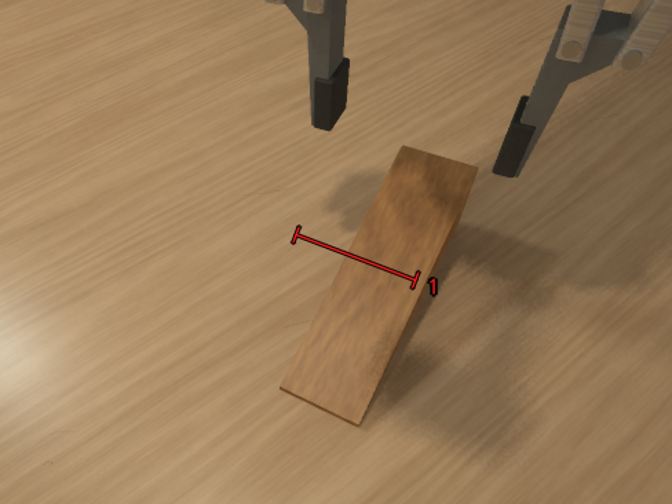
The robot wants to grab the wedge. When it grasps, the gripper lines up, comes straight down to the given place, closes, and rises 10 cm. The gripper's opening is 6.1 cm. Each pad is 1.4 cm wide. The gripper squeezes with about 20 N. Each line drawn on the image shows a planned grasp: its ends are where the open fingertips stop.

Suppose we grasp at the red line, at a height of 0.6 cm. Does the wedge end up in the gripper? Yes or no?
No
